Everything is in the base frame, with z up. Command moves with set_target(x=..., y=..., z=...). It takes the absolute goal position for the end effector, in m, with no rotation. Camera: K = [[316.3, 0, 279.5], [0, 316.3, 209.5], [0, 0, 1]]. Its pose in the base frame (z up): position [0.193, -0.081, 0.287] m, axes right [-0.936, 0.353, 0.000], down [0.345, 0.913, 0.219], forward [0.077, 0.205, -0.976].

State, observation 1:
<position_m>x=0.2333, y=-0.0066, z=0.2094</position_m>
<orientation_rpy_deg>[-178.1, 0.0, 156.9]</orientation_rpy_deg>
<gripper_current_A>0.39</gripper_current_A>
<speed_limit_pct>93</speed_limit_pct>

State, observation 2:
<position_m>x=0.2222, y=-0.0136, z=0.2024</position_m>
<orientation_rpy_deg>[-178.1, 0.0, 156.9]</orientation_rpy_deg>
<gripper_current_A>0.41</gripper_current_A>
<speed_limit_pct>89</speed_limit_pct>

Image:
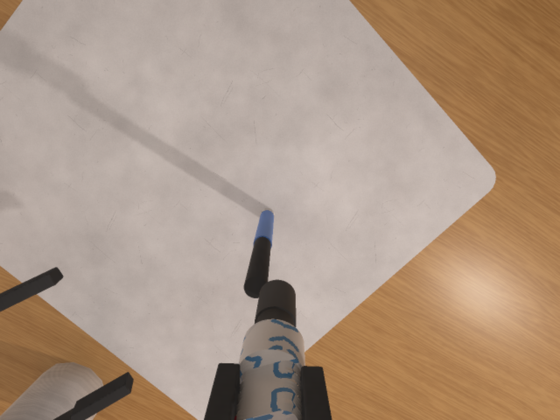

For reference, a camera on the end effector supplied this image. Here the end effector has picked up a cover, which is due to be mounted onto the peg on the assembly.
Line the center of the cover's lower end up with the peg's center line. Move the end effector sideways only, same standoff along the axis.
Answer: set_target(x=0.2318, y=-0.0178, z=0.2024)
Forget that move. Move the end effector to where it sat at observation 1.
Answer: set_target(x=0.2333, y=-0.0066, z=0.2094)
